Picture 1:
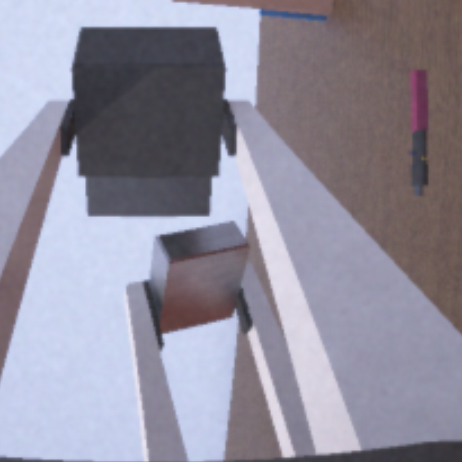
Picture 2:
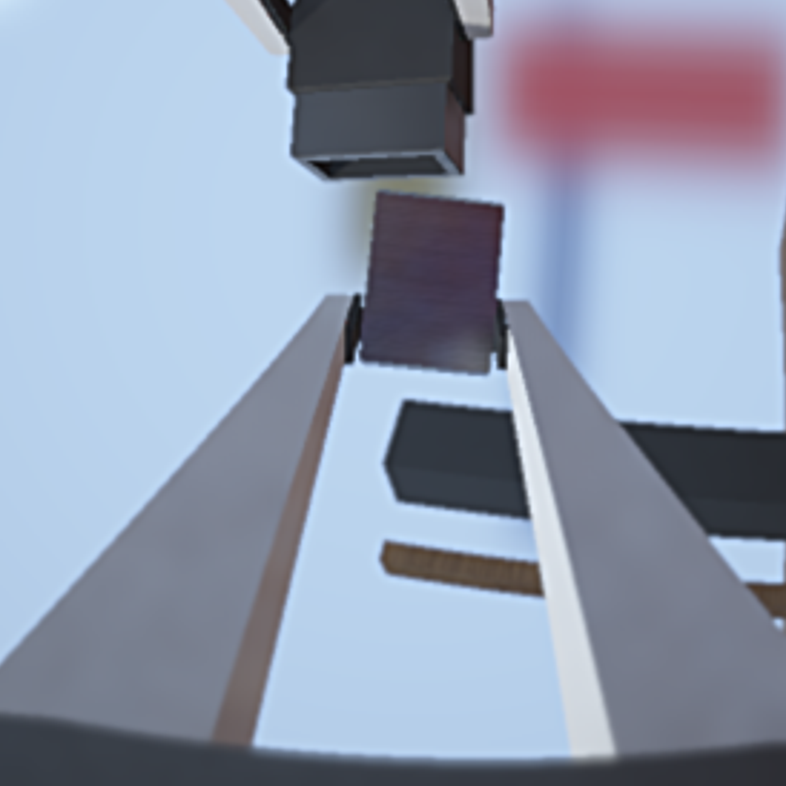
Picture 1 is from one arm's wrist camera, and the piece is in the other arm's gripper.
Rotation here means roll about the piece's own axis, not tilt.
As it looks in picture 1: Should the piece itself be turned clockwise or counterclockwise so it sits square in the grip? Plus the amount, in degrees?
clockwise, 5 deg

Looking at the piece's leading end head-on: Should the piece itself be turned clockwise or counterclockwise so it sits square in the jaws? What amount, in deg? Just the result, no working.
clockwise, 5 deg

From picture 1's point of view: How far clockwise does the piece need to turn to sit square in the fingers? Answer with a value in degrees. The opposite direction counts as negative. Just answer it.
+5
